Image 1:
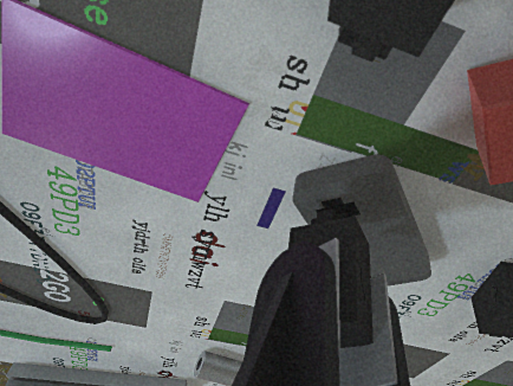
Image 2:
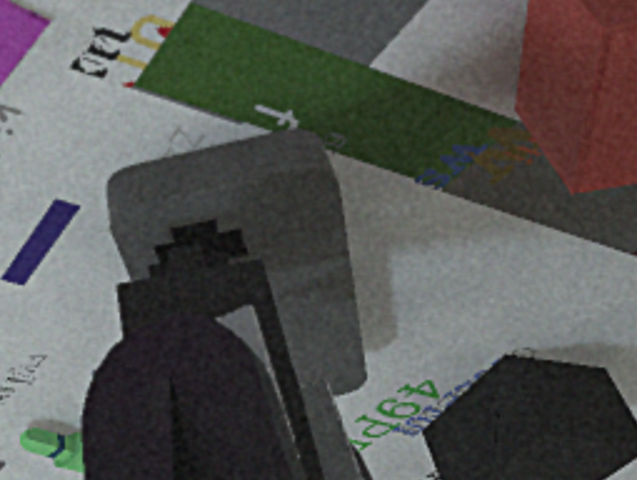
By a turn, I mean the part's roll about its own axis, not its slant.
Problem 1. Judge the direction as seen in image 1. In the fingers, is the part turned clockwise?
yes
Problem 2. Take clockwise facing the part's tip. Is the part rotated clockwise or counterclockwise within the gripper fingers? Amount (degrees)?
21° counterclockwise
